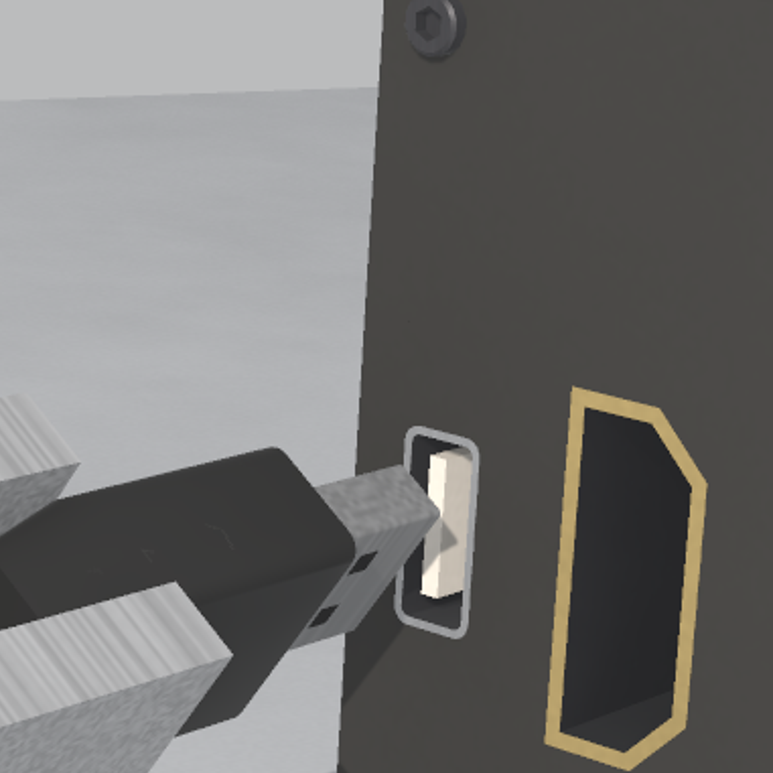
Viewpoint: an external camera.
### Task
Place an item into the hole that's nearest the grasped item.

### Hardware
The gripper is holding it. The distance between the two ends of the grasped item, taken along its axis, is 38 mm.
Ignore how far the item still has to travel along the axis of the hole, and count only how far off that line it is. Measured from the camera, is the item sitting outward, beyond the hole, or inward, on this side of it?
Outward
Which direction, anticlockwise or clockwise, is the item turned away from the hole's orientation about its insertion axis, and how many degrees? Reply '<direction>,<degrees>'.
clockwise,34.7
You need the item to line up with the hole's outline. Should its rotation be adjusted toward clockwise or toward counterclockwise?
It should be adjusted toward counterclockwise.
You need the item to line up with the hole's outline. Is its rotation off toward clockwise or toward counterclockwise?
It's off toward clockwise.
